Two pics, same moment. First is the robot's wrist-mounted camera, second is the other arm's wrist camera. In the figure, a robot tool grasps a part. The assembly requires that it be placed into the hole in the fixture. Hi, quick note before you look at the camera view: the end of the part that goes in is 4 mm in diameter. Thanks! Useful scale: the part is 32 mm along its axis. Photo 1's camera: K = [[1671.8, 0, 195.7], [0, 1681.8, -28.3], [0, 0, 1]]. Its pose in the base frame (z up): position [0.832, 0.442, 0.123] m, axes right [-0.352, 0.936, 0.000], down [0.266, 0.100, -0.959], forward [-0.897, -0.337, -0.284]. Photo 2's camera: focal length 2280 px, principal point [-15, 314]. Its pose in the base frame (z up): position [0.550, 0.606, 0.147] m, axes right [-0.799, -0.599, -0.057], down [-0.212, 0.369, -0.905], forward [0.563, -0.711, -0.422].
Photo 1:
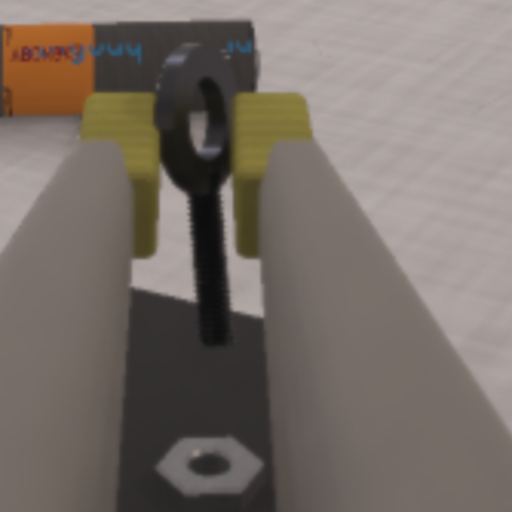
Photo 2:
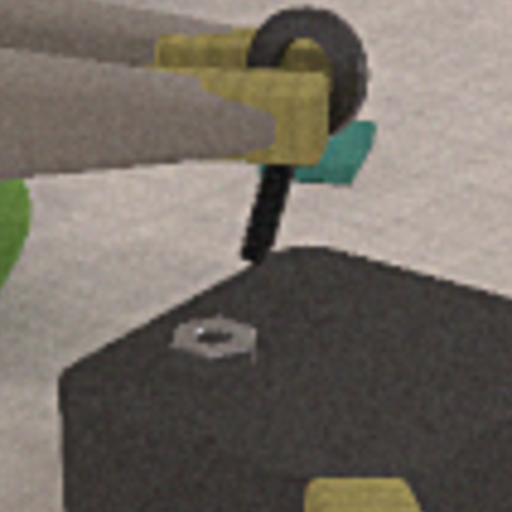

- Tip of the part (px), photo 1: [216, 343]
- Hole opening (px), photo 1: [209, 462]
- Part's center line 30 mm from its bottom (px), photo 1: [193, 62]
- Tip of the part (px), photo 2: [253, 259]
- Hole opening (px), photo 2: [213, 335]
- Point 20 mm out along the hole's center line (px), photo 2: [210, 185]
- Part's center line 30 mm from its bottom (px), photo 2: [320, 26]
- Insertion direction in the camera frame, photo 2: [0.06, 0.90, 0.42]
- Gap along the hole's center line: 11.0 mm
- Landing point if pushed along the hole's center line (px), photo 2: [254, 341]
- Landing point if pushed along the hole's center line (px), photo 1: [216, 434]

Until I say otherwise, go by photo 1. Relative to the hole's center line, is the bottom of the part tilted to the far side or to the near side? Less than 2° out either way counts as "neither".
Near side

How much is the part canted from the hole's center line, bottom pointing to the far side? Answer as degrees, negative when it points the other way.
-15

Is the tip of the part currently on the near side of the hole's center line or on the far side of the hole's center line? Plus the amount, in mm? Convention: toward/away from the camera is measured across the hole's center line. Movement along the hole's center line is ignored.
Far side, 5.3 mm

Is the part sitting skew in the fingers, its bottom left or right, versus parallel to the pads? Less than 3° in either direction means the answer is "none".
Right

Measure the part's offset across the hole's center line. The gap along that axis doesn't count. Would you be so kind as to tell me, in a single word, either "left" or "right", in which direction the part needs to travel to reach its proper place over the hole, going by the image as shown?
left

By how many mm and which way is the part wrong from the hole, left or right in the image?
0.7 mm right
